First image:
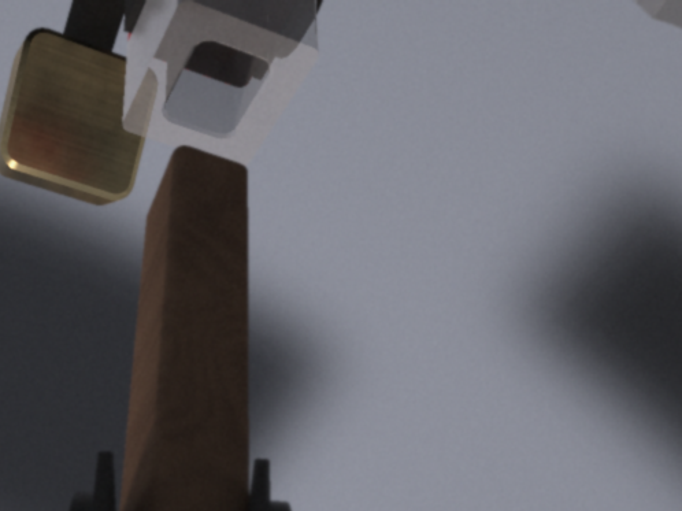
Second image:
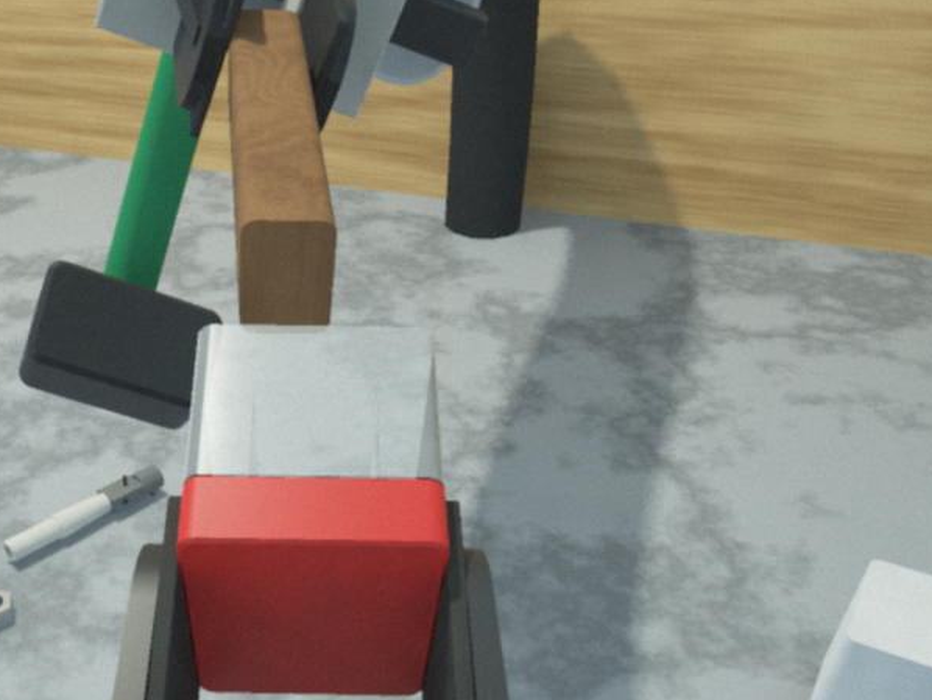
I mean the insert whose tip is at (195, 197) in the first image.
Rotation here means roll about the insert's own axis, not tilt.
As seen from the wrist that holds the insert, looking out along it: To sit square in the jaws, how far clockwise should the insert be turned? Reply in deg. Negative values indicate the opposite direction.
-18
